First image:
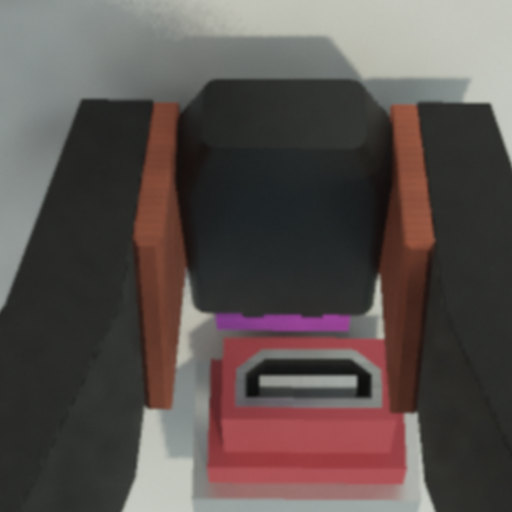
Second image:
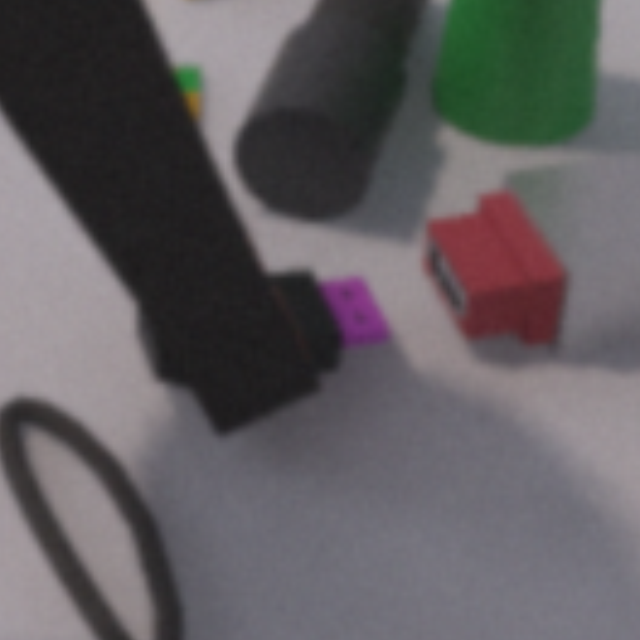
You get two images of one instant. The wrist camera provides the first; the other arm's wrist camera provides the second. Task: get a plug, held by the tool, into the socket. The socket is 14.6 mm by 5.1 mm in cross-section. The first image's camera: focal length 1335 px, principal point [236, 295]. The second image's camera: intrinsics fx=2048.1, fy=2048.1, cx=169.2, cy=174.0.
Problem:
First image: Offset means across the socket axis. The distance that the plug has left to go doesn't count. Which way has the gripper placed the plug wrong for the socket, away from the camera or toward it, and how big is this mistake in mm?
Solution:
Away from the camera, 1 mm.
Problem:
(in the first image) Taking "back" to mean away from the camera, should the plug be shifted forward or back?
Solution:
forward
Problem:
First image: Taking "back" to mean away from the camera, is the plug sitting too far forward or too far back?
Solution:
too far back
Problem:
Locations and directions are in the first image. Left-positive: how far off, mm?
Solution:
3 mm
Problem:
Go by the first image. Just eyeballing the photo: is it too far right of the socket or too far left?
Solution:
It's too far left.
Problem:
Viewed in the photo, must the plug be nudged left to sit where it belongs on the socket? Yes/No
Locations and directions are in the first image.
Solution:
No
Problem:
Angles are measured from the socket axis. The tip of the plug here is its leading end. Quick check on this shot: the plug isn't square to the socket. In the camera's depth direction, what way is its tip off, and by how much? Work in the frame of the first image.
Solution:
Away from the camera, 4°
